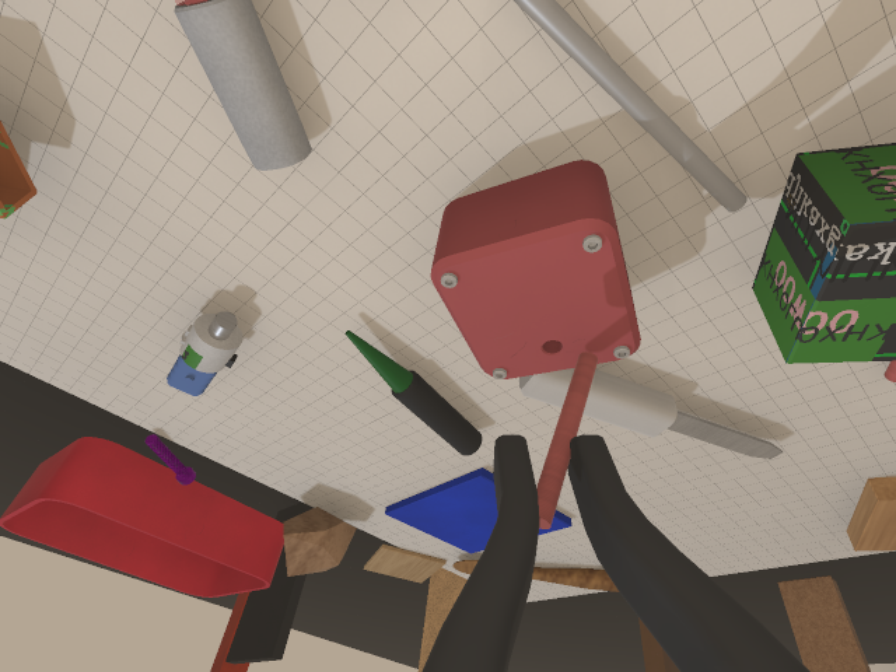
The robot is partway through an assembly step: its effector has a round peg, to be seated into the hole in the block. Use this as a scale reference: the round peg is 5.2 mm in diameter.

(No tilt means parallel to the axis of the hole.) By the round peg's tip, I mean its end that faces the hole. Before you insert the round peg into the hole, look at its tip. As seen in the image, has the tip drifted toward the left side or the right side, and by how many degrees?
The right side, 16 degrees

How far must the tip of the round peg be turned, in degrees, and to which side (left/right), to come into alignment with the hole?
16 degrees, left

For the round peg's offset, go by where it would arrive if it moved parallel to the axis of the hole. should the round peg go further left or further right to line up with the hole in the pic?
further left

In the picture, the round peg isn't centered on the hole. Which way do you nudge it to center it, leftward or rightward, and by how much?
Leftward, 9.3 mm
